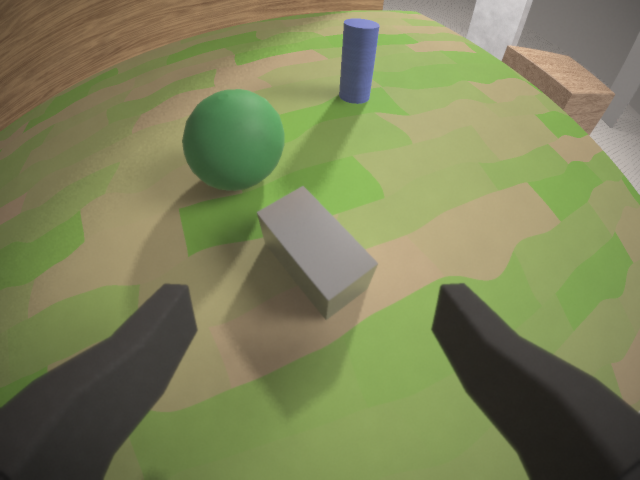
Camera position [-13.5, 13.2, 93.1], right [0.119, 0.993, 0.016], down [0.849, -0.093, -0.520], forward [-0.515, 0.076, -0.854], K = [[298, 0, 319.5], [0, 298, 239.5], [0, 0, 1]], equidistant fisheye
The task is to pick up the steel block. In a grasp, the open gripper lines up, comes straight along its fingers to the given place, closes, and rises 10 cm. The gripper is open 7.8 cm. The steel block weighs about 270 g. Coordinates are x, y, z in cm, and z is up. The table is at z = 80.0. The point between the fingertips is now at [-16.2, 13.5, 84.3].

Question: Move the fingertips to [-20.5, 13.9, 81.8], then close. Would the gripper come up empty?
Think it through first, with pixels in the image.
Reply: Open fingertips: [229, 237] and [399, 237]
Their height above the table: 1.8 cm
Way in: clear.
The fingers overlap it by 2.4 cm from their tips.
Width at the pads: 4.7 cm
Once gripped, the pads press on it head-on.
Weight: about 270 g
Center of mass: [314, 252]
The pads can hold that.
Answer: No.
